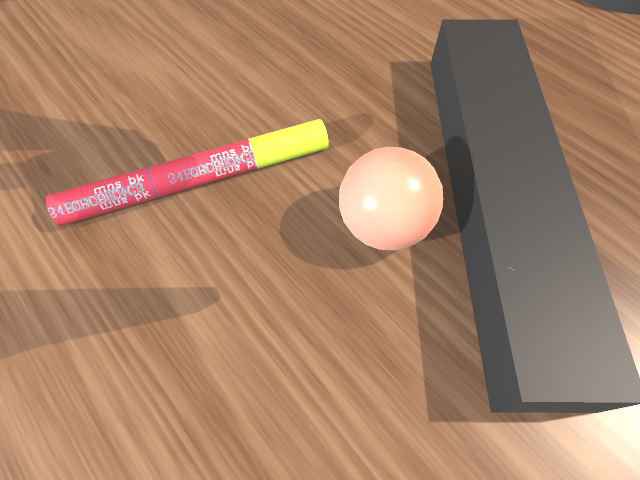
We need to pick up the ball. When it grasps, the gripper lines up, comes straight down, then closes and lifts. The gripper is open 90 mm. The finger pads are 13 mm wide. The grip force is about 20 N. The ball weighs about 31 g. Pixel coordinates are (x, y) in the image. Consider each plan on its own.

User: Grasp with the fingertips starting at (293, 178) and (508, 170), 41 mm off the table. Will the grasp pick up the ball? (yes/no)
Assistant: no

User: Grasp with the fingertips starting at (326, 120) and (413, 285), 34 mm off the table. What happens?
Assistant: It slips out of the fingers as they lift.
